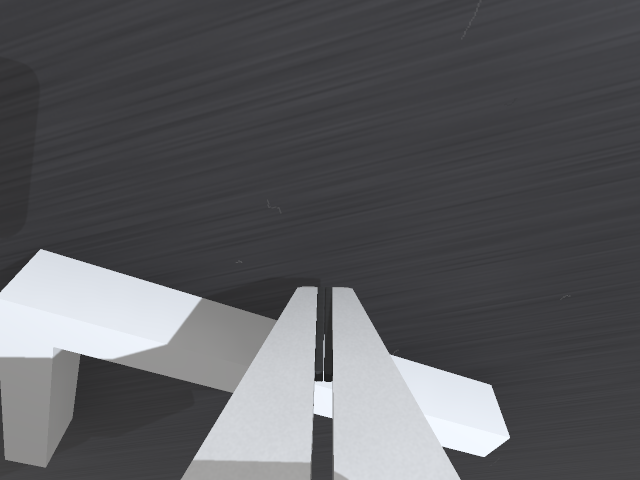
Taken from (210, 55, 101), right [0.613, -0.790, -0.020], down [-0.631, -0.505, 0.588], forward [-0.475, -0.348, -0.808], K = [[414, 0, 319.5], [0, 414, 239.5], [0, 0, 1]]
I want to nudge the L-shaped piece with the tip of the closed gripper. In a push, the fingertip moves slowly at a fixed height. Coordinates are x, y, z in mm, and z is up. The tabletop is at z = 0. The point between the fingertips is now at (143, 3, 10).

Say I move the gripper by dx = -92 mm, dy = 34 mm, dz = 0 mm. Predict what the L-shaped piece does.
It slides, and turns counterclockwise by about 20° (seen from above).
